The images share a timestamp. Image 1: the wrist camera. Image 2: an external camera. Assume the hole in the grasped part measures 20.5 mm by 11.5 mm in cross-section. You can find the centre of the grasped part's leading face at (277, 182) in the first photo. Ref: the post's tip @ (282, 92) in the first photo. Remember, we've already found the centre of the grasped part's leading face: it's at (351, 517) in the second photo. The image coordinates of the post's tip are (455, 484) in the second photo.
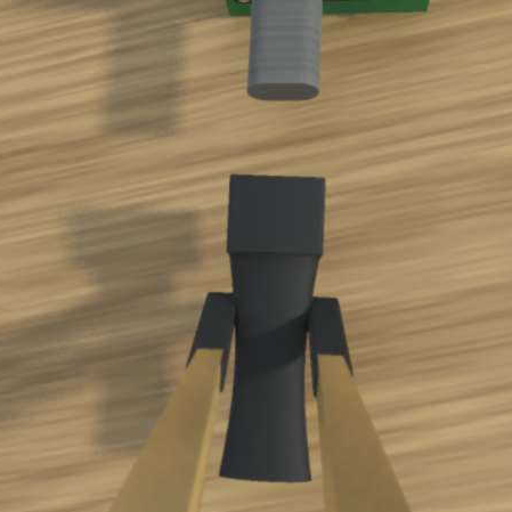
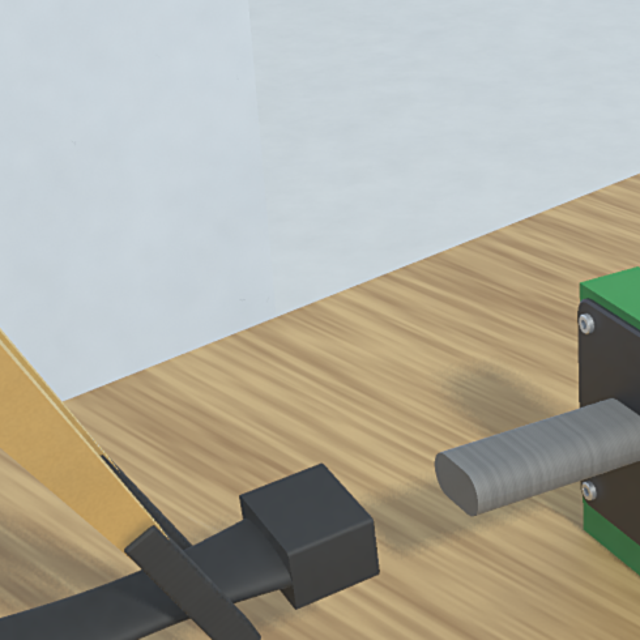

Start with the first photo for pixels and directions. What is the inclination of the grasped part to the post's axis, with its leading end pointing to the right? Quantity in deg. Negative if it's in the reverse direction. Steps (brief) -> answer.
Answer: Leading end at (277, 182)
50 mm back along its center line: (269, 371)
If it were straight, that would be at (268, 372)
The difference has a component of 0.8 px to the right
At about 3.91 px/mm, that's 0.8 / 3.91 = 0.2 mm
Its back end leans asin(0.2 / 50) = 0° that way
So: 0
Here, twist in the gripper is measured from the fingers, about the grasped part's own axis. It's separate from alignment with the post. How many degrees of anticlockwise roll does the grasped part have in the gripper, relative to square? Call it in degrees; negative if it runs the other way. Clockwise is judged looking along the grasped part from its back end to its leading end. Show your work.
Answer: Across its leading end, its midline runs from (231, 180) to (323, 183)
Square in the fingers, that would run from (231, 180) to (323, 183)
So it's rolled about 0°
So: 0
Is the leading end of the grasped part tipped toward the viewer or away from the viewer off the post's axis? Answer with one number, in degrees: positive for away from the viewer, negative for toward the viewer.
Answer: -5
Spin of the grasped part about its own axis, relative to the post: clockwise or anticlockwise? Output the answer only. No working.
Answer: clockwise
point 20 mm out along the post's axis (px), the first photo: (279, 162)
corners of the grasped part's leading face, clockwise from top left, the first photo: (229, 173), (326, 177), (321, 190), (233, 186)
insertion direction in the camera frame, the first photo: [0.05, -0.98, 0.17]
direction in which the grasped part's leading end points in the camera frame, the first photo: [0.05, -1.00, 0.09]
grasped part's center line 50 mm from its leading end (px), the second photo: (131, 607)
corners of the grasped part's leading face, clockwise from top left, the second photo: (321, 460), (374, 518), (381, 576), (329, 516)
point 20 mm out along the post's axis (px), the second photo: (374, 510)
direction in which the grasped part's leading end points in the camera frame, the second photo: [0.84, -0.31, 0.44]
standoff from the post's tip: 25.6 mm
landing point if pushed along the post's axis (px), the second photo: (455, 483)
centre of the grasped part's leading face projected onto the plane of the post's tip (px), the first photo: (281, 92)
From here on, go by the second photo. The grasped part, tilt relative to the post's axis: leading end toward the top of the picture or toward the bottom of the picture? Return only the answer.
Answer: up
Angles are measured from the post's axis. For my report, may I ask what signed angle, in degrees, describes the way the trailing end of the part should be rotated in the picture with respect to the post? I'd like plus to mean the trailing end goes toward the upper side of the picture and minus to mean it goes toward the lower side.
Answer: +4°
